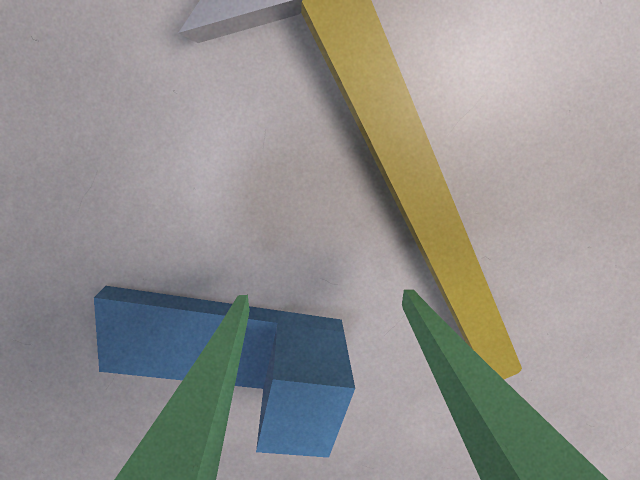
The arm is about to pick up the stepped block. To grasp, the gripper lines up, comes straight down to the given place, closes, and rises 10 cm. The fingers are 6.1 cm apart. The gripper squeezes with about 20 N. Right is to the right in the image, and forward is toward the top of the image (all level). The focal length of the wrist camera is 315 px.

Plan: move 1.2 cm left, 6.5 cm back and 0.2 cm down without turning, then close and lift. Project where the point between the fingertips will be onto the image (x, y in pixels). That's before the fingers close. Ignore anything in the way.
(299, 409)

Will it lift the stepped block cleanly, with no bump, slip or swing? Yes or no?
Yes
